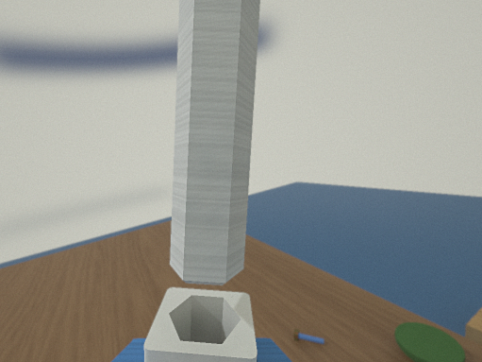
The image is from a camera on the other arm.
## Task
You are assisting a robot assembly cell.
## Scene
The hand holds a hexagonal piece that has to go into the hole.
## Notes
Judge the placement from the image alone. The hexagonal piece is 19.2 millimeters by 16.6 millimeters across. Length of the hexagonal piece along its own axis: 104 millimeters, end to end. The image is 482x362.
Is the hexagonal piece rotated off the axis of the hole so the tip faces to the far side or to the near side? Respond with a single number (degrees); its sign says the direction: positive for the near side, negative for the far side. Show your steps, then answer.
If it were straight, the hexagonal piece would be seen about 60° from end-on
It's seen about 66° from end-on
Its back end leans 66 - 60 = 6° to the far side, so its tip points to the near side
Final answer: 6
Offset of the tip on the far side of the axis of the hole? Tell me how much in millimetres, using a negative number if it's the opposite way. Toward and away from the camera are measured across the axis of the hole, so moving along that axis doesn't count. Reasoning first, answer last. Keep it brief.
Tip at [206, 271], hole at [204, 316]
Gap along the axis ≈ 13.0 mm
Pushed straight in, it lands at [204, 315]
Its miss has a component of 1.1 px to the far side
Scale that way ≈ 2.68 px/mm
Offset = 1.1 / 2.68 = 0.4 mm
Final answer: 0.4
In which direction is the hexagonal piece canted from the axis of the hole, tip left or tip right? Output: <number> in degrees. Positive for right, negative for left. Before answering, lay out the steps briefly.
Tip at [206, 271]
50 mm back along its center line: [216, 71]
If it were straight, that would be at [215, 61]
The difference has a component of 1.4 px right
At about 4.34 px/mm, that's 1.4 / 4.34 = 0.3 mm
Its back end leans asin(0.3 / 50) = 0° that way
Final answer: 0
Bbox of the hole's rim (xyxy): [170, 295, 238, 343]
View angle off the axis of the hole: 50°
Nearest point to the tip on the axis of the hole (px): [206, 272]
